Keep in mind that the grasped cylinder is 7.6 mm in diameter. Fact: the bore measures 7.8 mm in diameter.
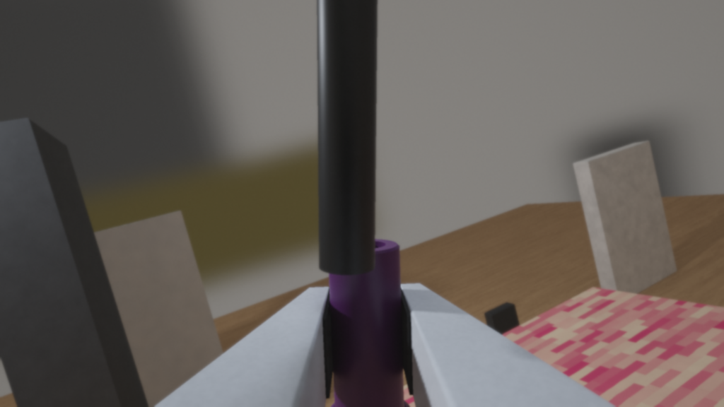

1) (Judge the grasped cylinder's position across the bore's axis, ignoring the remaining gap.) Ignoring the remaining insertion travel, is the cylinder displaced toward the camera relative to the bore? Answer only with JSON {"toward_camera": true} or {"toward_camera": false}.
{"toward_camera": true}
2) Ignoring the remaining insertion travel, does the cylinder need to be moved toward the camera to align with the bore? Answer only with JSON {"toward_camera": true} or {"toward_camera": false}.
{"toward_camera": false}
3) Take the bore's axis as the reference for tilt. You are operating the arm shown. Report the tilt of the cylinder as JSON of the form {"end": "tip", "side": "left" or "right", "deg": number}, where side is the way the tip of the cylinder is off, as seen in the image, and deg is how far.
{"end": "tip", "side": "left", "deg": 2}
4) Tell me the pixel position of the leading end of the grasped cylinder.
(346, 266)
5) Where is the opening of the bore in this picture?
(363, 244)
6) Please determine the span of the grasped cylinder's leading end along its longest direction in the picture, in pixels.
56 px
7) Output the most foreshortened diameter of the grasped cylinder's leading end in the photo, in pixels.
16 px
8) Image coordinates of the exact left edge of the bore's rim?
(341, 245)
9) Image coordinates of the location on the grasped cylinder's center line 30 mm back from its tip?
(347, 34)
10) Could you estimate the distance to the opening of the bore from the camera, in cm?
7.4 cm
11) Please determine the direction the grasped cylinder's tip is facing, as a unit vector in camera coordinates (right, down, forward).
[-0.01, 0.99, 0.14]
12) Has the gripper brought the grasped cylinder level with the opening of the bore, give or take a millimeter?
yes
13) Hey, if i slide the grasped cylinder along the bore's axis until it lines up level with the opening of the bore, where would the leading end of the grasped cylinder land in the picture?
(347, 269)
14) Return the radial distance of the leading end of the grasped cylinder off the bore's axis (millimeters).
17.1 mm
